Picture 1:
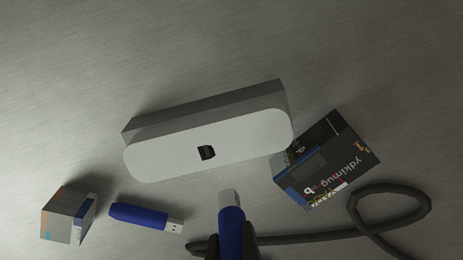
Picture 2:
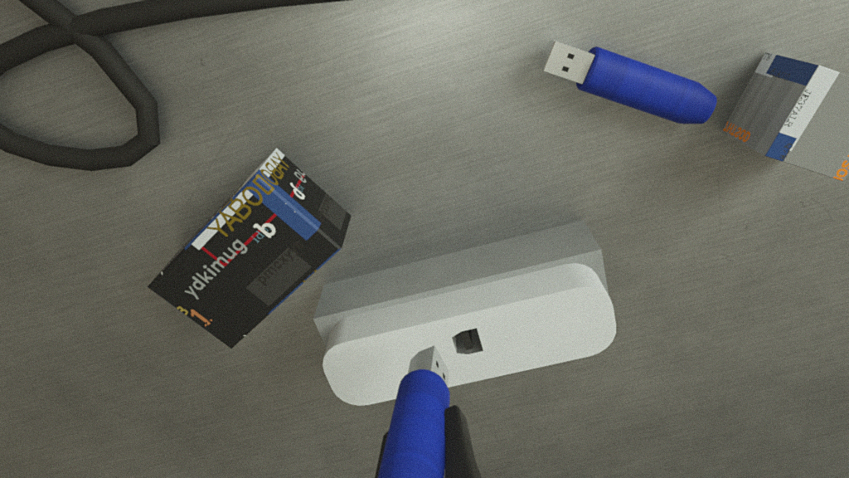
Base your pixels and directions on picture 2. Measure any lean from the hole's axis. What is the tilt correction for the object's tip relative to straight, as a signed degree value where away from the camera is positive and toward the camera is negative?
-7°
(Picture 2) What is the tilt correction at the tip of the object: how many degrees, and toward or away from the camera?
7° toward the camera
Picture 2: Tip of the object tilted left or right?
Right
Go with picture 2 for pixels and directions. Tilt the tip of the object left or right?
Left
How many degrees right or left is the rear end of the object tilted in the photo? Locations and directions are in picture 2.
5° left.
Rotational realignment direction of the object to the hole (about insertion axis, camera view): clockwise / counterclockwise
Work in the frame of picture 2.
clockwise
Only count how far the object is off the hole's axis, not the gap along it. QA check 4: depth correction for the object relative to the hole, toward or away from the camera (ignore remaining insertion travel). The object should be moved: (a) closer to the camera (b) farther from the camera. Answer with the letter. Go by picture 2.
b
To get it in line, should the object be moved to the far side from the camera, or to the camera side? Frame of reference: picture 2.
To the far side from the camera, 10 mm.
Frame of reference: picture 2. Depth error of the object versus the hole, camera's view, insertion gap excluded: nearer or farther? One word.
nearer
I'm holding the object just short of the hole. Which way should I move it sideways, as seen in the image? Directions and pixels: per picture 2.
Right.
